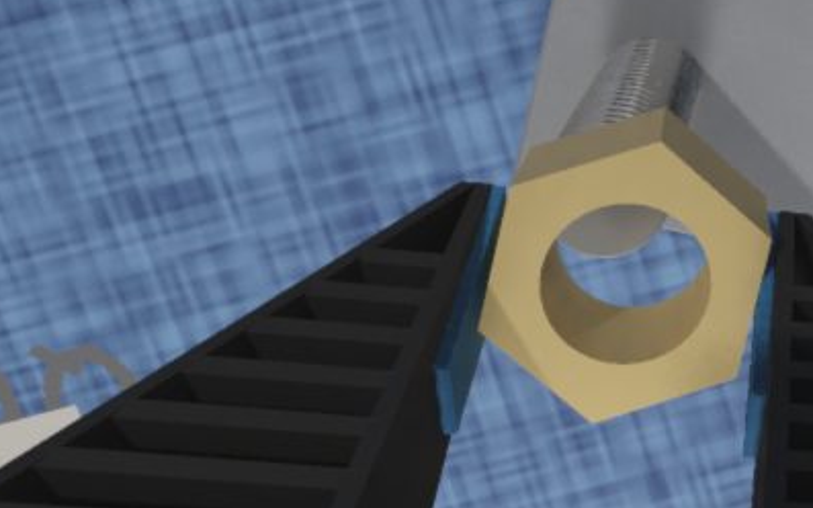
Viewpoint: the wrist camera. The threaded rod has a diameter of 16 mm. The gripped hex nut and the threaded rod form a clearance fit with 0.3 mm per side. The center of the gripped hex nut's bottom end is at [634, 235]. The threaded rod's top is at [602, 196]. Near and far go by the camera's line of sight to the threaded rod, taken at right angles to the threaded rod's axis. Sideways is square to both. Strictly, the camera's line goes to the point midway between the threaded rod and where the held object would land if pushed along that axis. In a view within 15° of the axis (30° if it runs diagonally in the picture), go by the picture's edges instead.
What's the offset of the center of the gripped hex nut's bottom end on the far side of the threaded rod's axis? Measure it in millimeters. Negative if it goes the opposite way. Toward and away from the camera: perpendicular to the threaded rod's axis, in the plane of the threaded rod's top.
0.3
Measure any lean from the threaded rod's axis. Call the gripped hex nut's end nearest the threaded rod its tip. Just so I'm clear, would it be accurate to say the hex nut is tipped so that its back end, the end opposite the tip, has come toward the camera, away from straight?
Yes
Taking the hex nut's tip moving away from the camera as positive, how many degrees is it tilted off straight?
2°
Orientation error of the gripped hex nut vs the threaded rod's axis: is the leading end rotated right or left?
Left
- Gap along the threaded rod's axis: 7.0 mm
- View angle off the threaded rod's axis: 21 deg
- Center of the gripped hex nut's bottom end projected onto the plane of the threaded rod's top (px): [642, 212]
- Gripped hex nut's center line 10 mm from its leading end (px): [628, 270]
